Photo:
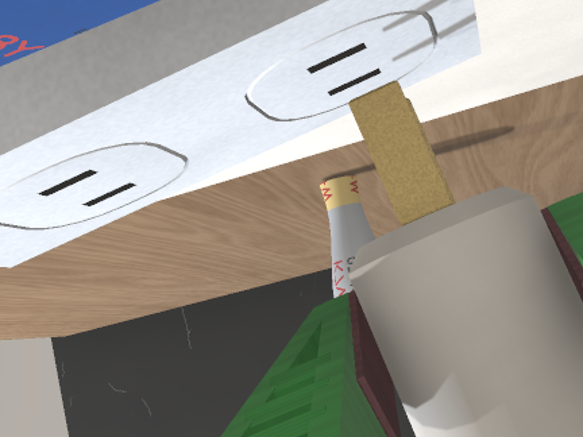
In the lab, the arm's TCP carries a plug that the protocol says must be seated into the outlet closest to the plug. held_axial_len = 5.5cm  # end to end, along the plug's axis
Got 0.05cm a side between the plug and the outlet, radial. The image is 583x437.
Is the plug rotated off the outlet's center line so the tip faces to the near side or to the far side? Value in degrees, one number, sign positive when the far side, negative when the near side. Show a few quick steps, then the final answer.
If it were straight, the plug would be seen about 76° from end-on
It's seen about 79° from end-on
Its back end leans 79 - 76 = 3° to the far side, so its tip points to the near side
=> -3
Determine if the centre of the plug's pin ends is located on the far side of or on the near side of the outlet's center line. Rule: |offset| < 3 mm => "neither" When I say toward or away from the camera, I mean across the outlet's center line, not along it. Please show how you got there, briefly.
Tip at (379, 99), outlet at (346, 70)
Gap along the axis ≈ 5.1 mm
Pushed straight in, it lands at (363, 62)
Its miss has a component of 0.5 px to the near side
Scale that way ≈ 2.28 px/mm
Offset = 0.5 / 2.28 = 0.2 mm
=> neither
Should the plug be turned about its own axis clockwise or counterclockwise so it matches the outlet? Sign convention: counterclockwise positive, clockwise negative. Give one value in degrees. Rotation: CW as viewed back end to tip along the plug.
-1
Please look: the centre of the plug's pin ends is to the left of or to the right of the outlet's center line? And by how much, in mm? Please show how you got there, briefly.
Tip at (379, 99), outlet at (346, 70)
Gap along the axis ≈ 5.1 mm
Pushed straight in, it lands at (363, 62)
Its miss has a component of 19.4 px right
Scale that way ≈ 8.04 px/mm
Offset = 19.4 / 8.04 = 2.4 mm
=> right, 2.4 mm
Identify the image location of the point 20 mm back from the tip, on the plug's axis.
(445, 248)
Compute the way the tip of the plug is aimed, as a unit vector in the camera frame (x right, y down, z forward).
[-0.38, -0.91, 0.17]
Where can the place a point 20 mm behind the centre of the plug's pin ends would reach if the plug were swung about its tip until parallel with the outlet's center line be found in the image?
(445, 248)
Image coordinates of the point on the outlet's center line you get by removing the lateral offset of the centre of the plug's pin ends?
(362, 107)
